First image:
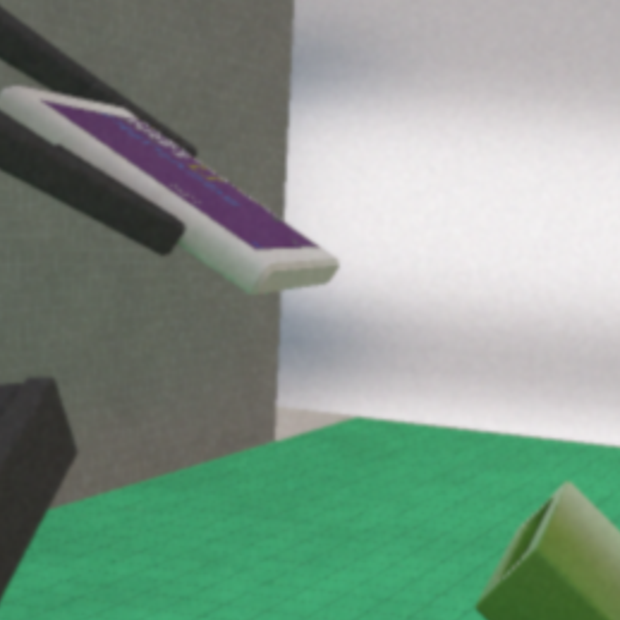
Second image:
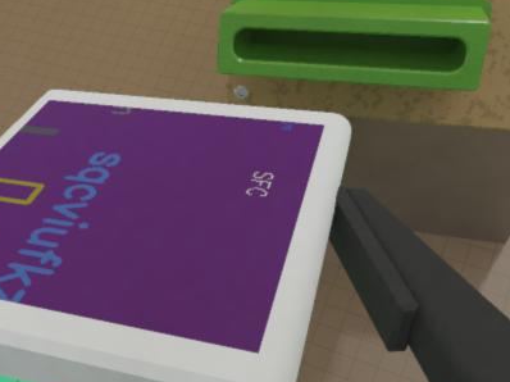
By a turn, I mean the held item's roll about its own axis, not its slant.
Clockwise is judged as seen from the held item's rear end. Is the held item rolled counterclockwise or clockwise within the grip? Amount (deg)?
Counterclockwise, 3 degrees
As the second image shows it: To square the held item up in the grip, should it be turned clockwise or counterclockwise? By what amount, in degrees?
Clockwise, 3 degrees
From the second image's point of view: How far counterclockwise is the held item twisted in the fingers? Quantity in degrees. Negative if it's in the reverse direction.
+3
